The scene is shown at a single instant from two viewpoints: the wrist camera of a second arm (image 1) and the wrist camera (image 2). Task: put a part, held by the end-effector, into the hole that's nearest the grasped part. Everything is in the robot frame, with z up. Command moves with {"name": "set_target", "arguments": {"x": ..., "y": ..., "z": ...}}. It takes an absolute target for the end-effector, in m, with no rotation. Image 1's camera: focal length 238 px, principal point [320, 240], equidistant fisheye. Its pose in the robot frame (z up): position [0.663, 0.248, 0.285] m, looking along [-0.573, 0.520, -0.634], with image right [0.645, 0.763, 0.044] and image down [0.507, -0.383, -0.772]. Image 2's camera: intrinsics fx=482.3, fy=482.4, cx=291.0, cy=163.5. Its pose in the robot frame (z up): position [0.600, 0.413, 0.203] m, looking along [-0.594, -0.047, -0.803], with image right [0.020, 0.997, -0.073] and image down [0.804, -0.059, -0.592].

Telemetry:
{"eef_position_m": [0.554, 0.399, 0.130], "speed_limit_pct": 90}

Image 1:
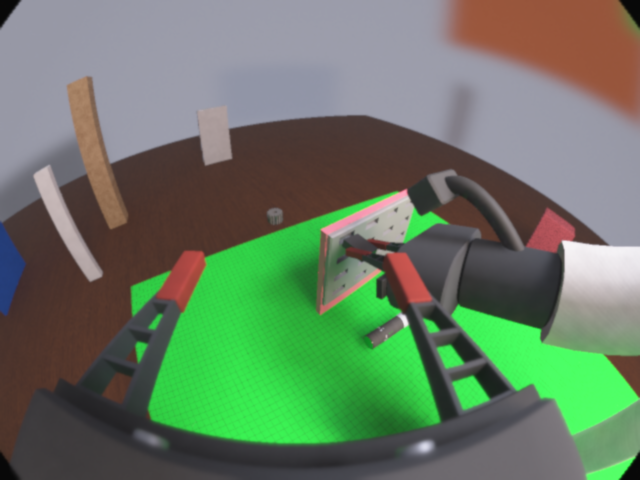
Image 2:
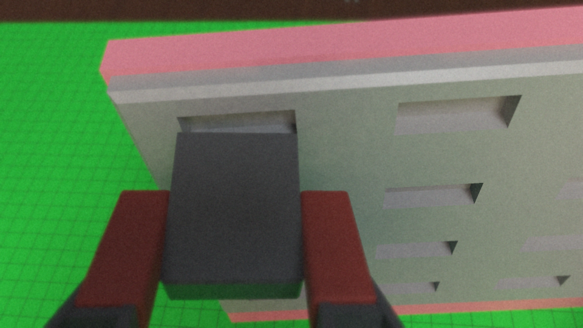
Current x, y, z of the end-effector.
[0.554, 0.399, 0.130]
